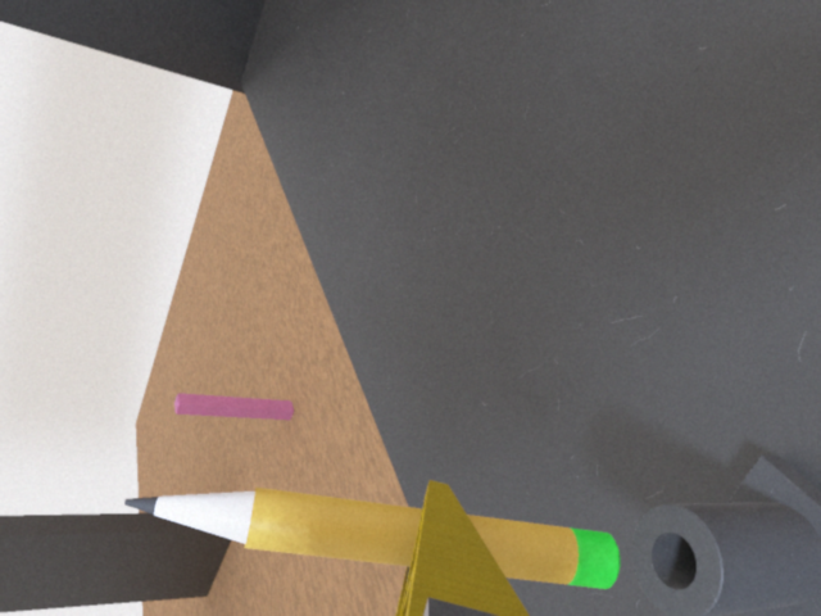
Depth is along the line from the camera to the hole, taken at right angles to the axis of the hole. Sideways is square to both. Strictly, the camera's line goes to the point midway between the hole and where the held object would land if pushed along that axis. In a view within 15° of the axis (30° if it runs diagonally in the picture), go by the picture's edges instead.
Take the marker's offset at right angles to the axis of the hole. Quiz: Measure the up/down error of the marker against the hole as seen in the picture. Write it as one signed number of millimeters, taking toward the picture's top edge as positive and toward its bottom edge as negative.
+1 mm
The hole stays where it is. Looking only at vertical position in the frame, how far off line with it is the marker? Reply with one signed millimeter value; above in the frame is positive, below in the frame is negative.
+1 mm
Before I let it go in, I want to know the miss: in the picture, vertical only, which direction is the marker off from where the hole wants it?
Up
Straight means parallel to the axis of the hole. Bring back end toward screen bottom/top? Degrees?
Toward screen bottom, 10°
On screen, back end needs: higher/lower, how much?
Lower, 10°
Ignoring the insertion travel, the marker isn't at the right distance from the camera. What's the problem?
It's too far from the camera.
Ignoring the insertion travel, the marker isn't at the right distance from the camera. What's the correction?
Bring it closer to the camera.
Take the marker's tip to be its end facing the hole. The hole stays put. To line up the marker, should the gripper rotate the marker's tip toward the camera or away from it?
Rotate the tip 17° away from the camera.
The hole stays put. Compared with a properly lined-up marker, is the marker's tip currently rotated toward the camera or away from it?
The tip is rotated 17° toward the camera.
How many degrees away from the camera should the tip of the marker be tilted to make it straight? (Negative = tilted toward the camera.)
17°
